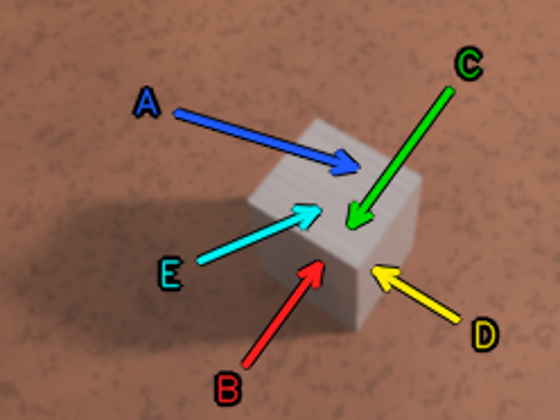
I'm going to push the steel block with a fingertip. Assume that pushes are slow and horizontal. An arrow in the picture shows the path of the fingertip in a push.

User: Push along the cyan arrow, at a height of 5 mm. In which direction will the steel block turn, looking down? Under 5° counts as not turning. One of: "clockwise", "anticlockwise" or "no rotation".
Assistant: clockwise
